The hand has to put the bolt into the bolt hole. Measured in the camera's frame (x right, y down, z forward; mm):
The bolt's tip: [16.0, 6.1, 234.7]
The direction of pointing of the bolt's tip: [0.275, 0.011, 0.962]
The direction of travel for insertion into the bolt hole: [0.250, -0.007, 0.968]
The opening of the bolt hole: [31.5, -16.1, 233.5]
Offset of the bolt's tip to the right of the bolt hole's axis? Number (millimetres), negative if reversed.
-15

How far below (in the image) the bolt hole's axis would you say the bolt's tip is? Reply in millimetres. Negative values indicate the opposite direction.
22

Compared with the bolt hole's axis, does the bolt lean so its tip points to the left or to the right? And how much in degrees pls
1° right

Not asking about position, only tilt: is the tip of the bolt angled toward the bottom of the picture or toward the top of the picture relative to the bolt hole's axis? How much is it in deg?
1° down
